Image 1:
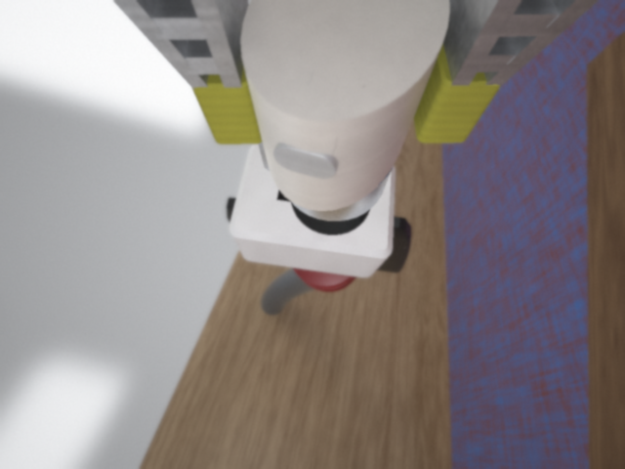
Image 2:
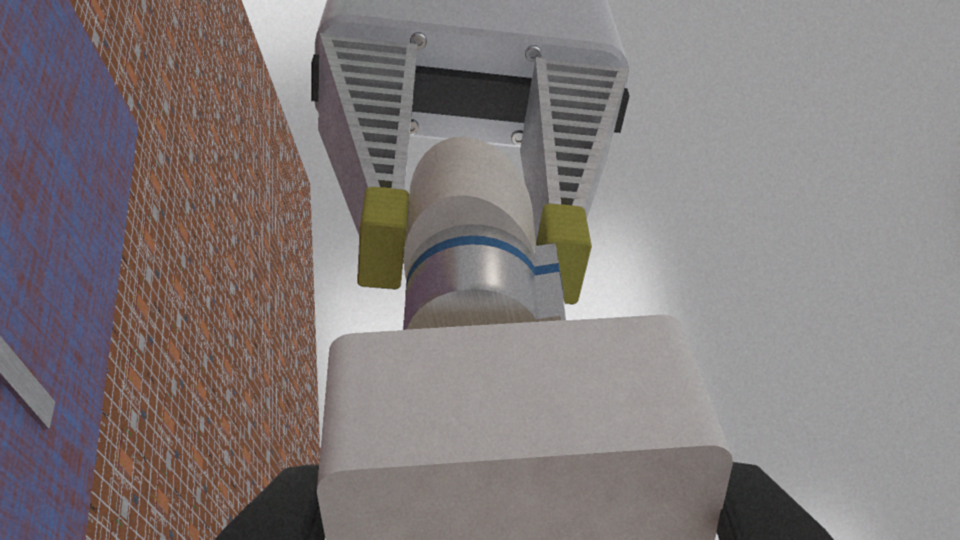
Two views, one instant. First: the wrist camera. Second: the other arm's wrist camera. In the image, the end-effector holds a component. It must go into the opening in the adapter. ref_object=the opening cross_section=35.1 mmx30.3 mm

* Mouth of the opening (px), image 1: [331, 197]
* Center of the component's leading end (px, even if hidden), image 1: [333, 176]
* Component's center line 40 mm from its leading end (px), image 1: [344, 47]
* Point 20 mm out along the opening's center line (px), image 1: [337, 167]
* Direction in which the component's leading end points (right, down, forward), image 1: [0.01, 0.38, 0.92]
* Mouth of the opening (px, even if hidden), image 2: [476, 407]
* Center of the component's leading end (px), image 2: [473, 342]
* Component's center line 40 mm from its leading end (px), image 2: [472, 230]
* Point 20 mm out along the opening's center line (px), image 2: [468, 334]
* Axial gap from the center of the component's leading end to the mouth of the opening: 25.5 mm
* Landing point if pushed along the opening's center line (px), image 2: [483, 433]
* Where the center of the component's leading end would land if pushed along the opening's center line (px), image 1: [325, 214]
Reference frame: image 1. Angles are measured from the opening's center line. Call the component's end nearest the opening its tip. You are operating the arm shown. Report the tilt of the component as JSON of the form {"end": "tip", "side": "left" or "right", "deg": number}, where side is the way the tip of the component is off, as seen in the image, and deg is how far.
{"end": "tip", "side": "right", "deg": 3}
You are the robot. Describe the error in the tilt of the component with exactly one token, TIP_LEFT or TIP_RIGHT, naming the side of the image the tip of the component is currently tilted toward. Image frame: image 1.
TIP_RIGHT
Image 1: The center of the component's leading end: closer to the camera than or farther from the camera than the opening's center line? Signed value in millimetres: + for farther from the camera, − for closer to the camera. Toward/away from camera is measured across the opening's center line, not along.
-7.1
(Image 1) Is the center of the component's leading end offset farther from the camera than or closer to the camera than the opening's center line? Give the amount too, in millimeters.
Closer, 7.1 mm
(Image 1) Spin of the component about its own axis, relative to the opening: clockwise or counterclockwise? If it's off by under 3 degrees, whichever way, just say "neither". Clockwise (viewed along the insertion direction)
Clockwise
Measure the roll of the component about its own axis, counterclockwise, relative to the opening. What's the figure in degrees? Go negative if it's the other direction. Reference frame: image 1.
-10
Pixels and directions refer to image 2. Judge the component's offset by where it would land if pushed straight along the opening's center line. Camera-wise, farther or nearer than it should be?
Farther
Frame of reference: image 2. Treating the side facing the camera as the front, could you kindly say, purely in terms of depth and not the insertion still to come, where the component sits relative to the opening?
Behind it
